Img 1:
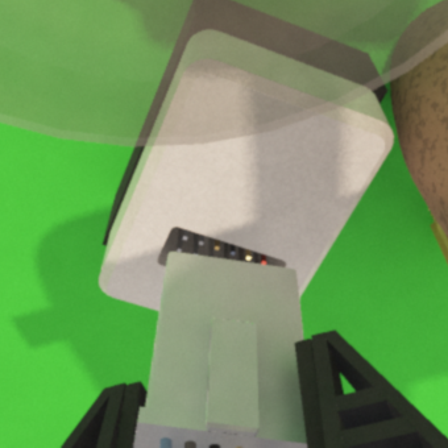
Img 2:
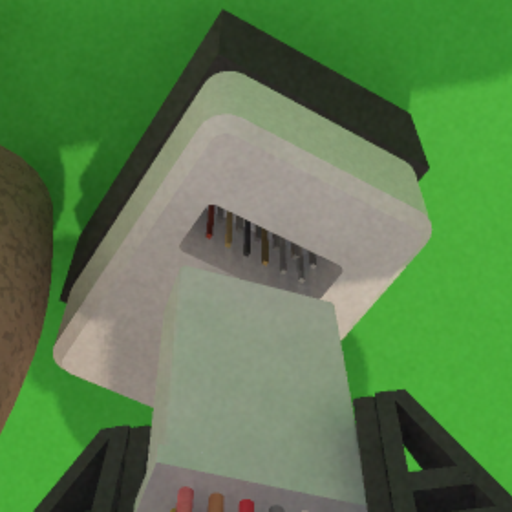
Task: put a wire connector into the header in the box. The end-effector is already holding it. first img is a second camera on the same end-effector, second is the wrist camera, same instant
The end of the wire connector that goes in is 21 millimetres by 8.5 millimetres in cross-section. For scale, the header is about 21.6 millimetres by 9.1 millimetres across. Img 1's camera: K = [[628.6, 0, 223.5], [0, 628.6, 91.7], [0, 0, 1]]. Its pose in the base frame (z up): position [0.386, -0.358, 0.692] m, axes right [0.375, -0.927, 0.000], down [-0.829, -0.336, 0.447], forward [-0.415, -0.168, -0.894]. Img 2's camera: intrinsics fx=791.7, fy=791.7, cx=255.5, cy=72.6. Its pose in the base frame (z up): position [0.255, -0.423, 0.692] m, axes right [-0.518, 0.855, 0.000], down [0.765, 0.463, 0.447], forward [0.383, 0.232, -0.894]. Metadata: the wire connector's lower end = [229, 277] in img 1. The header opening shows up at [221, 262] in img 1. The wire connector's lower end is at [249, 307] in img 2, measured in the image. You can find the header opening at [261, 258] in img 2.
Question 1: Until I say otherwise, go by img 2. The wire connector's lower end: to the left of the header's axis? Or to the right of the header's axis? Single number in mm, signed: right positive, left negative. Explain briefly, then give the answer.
Leading end at [249, 307], header at [261, 258]
Gap along the axis ≈ 6.7 mm
Pushed straight in, it lands at [249, 273]
Its miss has a component of 12.1 px left
Scale that way ≈ 7.29 px/mm
Offset = 12.1 / 7.29 = 1.7 mm
Answer: -1.7

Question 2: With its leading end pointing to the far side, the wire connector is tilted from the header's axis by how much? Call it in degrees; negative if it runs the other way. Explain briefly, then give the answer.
Leading end at [249, 307]
20 mm back along its center line: [253, 435]
If it were straight, that would be at [248, 439]
The difference has a component of 4.7 px to the near side
At about 6.41 px/mm, that's 4.7 / 6.41 = 0.7 mm
Its tail end leans asin(0.7 / 20) = 2° that way, so its leading end points to the far side
Answer: 2

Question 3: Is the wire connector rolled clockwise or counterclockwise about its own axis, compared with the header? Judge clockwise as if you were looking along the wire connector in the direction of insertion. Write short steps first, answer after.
Across its leading end, its midline runs from [171, 288] to [324, 326]
Matched to the header, that would run from [178, 275] to [316, 338]
So it's rolled about 12° counterclockwise
Answer: counterclockwise

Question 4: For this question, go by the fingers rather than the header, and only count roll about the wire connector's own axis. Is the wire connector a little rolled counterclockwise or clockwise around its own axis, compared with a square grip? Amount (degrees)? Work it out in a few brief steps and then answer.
Across its leading end, its midline runs from [171, 288] to [324, 326]
Square in the fingers, that would run from [170, 320] to [328, 294]
So it's rolled about 29° clockwise
Answer: clockwise, 29 degrees

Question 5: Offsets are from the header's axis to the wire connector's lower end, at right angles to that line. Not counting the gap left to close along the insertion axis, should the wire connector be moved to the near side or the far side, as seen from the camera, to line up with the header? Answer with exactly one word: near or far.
near

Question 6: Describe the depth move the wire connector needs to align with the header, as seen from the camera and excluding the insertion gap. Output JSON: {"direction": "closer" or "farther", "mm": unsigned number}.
{"direction": "closer", "mm": 2.5}

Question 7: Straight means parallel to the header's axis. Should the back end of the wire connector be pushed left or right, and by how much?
Left, 2°
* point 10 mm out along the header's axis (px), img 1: [221, 305]
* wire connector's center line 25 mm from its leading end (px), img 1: [225, 421]
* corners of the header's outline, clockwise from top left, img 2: [209, 201], [346, 268], [310, 311], [176, 248]
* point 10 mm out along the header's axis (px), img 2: [262, 311]
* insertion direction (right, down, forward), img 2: [0.00, -0.45, 0.89]
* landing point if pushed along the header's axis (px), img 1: [228, 250]

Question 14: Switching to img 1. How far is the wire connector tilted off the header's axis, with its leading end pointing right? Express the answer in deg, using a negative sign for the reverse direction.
1

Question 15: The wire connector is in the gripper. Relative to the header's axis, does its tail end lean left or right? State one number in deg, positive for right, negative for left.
-1

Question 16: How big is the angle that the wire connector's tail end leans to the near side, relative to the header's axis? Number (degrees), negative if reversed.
-2
